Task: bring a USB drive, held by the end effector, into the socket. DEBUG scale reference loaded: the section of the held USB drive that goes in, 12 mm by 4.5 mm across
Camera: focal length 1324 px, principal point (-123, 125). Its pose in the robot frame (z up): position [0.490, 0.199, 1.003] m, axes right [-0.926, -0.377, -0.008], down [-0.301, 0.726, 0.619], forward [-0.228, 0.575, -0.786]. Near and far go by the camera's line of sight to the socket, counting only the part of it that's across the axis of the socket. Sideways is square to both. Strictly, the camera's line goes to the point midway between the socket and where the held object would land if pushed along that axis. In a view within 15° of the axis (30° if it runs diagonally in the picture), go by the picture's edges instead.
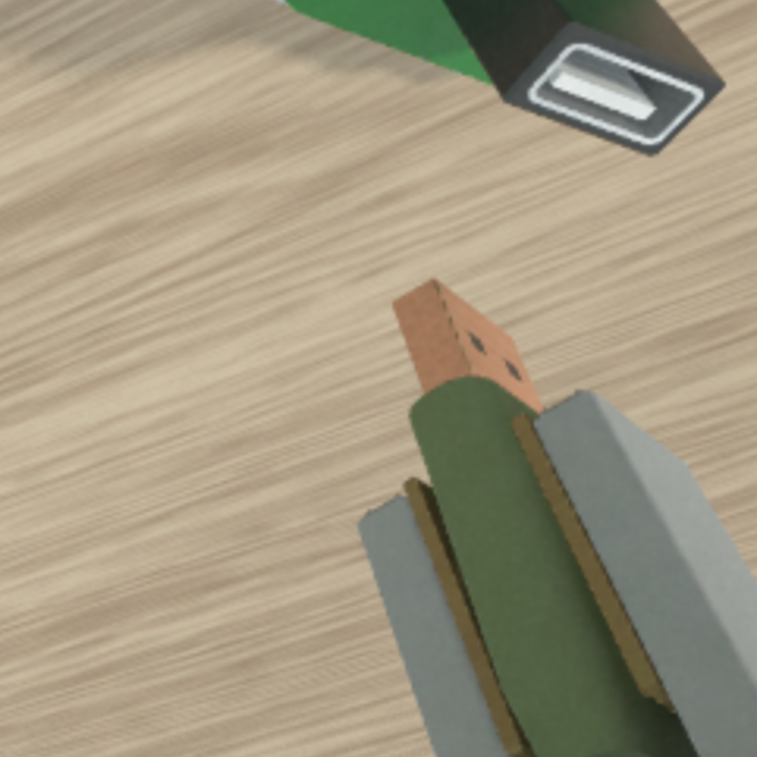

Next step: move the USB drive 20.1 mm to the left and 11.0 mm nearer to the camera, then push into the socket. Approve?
Not yet. That move goes the wrong way. Swing the USB drive's back end 2° to the right, pivoting on its leading end. Turn it 18° anticlockwise, as seen from its back end. Shift the USB drive 20.1 mm to the right and 11.0 mm nearer to the camera. Then push it straight in.
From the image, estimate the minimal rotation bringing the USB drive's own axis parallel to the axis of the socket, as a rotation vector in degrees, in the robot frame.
[2, 0, 0]
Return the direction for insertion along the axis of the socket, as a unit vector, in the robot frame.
[0.00, 0.00, -1.00]
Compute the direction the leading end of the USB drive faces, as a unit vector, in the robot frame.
[0.00, -0.04, -1.00]
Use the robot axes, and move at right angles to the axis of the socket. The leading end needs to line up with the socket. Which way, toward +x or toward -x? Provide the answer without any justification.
-x
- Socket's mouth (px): (615, 94)
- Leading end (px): (451, 319)
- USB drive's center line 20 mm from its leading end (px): (530, 515)
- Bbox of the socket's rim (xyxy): [531, 46, 699, 140]
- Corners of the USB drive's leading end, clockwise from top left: (389, 301), (433, 275), (512, 336), (469, 360)
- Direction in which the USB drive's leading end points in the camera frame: [0.03, -0.65, 0.76]
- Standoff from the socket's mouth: 5.6 mm
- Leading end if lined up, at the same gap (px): (645, 137)
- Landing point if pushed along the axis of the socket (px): (431, 274)
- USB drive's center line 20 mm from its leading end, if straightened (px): (538, 510)
